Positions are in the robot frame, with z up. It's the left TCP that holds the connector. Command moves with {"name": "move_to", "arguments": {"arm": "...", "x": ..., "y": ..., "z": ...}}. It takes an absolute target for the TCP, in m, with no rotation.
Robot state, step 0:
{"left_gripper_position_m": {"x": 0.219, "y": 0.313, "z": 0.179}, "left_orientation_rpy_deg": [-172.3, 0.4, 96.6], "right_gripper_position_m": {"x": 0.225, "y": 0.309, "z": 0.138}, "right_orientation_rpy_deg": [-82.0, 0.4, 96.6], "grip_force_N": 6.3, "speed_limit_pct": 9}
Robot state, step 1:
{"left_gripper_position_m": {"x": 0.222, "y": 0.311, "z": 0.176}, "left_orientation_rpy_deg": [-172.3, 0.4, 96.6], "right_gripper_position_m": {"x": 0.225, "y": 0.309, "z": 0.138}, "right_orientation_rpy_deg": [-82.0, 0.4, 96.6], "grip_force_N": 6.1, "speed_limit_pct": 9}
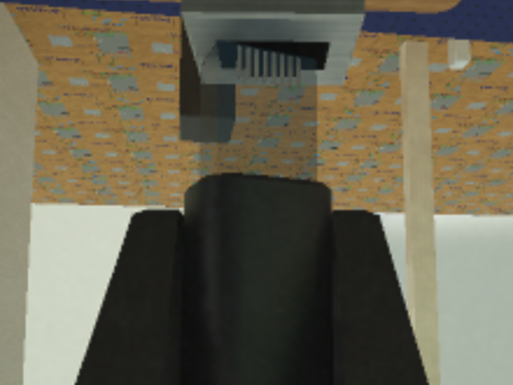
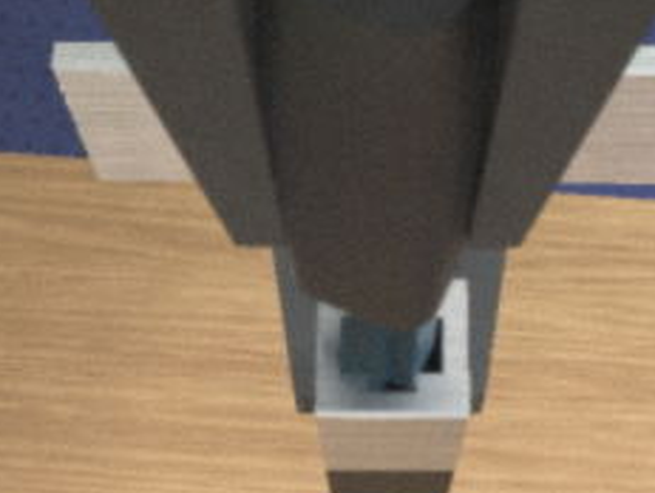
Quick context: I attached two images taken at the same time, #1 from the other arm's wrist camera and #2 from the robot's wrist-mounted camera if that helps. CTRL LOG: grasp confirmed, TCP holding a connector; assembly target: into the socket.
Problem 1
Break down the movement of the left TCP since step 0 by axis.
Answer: {"x": 0.003, "y": -0.002, "z": -0.003}
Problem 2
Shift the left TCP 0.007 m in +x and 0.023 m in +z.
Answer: {"name": "move_to", "arguments": {"arm": "left", "x": 0.229, "y": 0.311, "z": 0.199}}
